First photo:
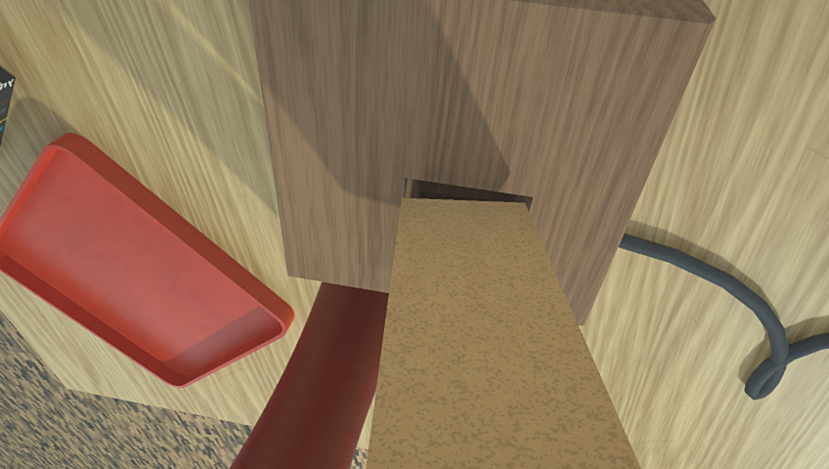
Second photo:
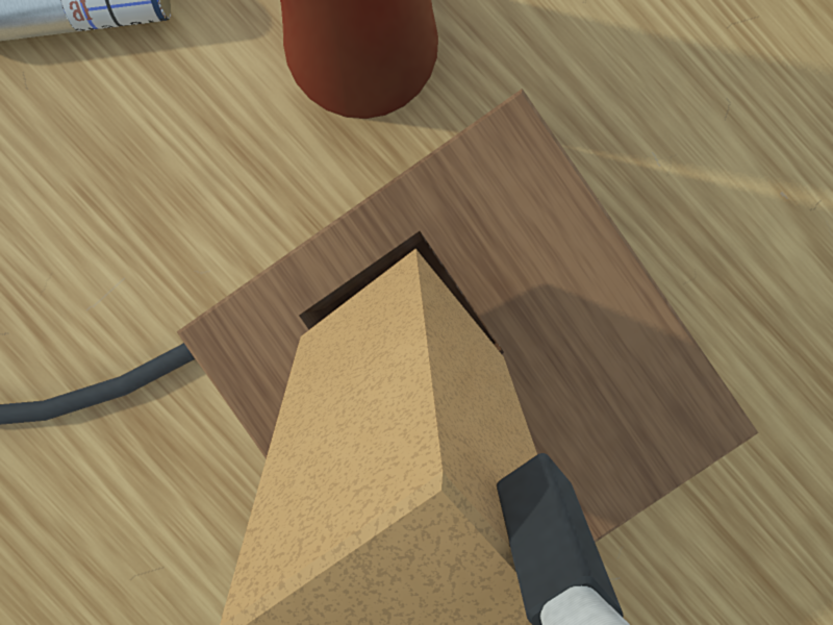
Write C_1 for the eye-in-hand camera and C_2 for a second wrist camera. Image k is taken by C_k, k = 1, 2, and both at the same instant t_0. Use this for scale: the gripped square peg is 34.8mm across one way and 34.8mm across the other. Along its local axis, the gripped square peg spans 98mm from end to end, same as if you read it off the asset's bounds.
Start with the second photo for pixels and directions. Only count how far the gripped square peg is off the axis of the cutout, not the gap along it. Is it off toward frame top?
No
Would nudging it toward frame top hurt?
No
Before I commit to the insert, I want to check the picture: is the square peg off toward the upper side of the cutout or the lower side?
It's off toward the lower side in the picture.
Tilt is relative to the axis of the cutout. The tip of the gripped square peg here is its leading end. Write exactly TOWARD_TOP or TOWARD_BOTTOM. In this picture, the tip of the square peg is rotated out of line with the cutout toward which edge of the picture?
TOWARD_TOP
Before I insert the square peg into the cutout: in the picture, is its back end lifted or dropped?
Dropped
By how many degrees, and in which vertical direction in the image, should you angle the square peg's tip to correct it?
17.6° down
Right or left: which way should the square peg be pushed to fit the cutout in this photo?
It should be pushed to the left.
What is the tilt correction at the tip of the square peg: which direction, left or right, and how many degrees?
Right, 3.6°
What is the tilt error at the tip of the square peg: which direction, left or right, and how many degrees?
Left, 3.6°
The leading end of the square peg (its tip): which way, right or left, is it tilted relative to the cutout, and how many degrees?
Left, 3.6°
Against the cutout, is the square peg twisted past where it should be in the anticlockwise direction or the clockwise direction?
anticlockwise
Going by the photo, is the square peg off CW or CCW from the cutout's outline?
It's off 3.2° CCW.
